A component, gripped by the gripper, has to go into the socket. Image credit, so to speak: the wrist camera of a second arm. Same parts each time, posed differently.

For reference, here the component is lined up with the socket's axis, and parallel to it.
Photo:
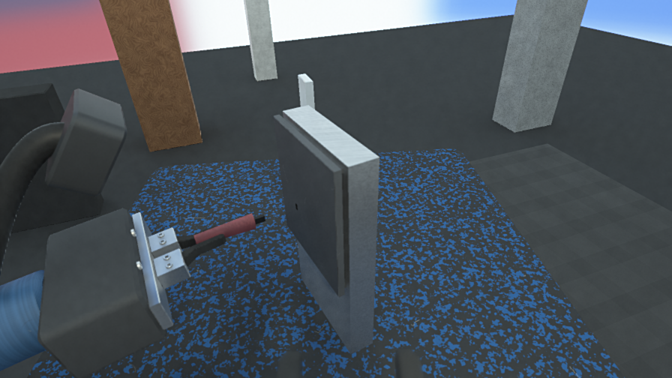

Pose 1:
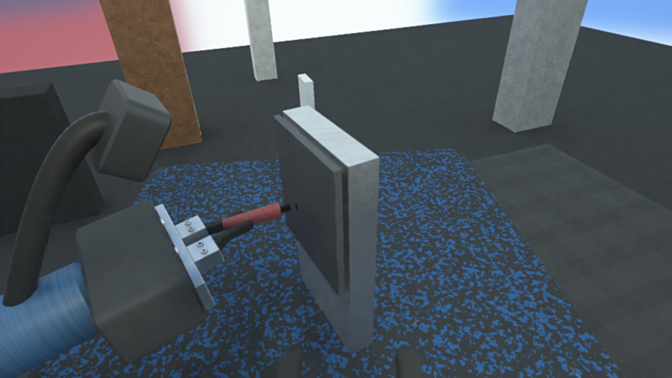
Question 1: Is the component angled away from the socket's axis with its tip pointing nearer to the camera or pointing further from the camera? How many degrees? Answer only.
Nearer, 5 degrees

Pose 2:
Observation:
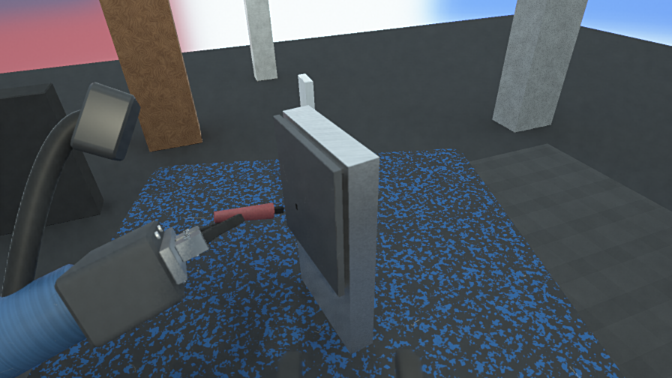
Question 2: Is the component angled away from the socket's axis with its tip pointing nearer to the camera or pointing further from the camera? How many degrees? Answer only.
Further, 2 degrees

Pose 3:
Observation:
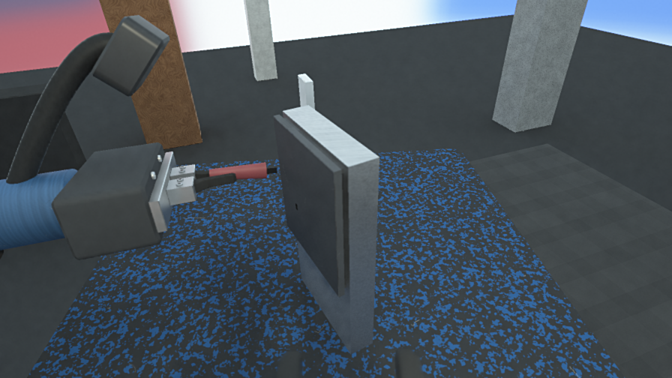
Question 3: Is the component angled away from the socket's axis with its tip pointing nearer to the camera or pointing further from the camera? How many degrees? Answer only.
Nearer, 8 degrees

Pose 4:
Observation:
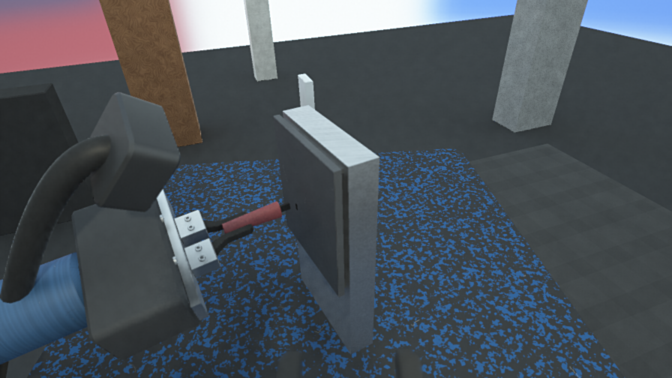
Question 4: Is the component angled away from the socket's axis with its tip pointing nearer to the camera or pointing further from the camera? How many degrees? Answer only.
Nearer, 1 degree

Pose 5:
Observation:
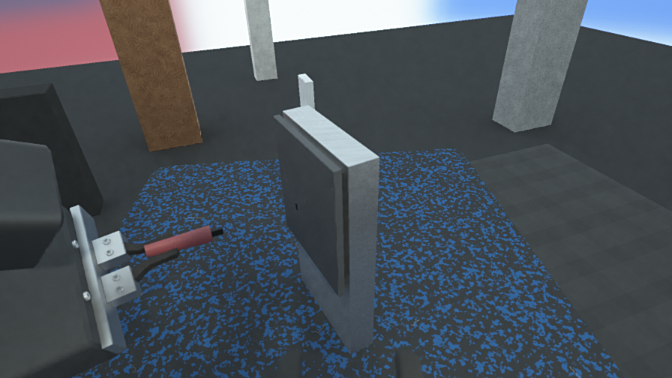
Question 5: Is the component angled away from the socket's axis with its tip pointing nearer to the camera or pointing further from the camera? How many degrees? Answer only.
Further, 1 degree

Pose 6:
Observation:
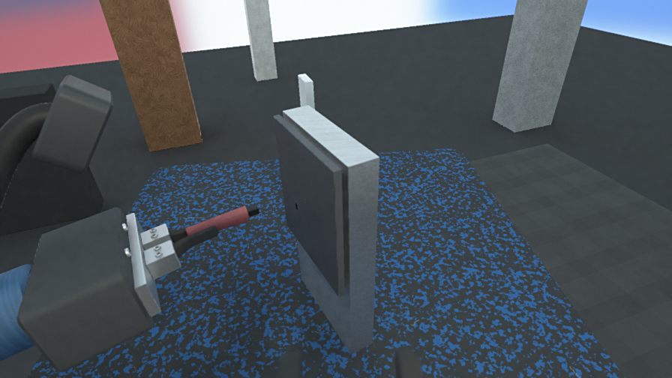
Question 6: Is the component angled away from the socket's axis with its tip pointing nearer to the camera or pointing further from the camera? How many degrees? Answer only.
Nearer, 3 degrees
